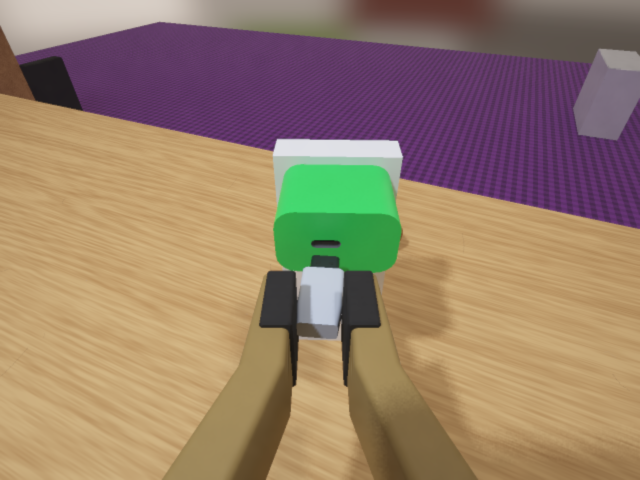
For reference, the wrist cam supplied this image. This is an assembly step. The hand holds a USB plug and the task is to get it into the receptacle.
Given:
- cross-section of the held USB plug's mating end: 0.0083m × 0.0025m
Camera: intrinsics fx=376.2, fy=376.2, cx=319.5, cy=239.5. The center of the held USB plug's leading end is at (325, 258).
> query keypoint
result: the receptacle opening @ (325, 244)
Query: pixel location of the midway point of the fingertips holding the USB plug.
(320, 304)
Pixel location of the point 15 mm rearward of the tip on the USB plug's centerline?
(321, 297)
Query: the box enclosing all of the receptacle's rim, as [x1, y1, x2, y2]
[311, 239, 340, 248]
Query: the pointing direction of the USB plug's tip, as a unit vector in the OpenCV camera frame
[0.09, -0.66, 0.75]
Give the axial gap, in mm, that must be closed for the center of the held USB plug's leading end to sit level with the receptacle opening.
3 mm
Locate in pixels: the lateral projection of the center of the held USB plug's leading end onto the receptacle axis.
(325, 250)
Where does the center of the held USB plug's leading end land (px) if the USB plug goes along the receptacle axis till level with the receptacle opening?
(325, 251)
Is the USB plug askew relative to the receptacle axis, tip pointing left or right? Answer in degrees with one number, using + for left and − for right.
-4
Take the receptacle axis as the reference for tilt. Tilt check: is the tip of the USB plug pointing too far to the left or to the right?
right
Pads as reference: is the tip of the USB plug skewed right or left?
Right
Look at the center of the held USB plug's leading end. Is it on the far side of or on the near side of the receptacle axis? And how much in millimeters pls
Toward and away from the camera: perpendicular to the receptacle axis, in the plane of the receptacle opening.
3 mm to the far side
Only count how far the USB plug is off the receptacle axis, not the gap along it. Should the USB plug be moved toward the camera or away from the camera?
toward the camera
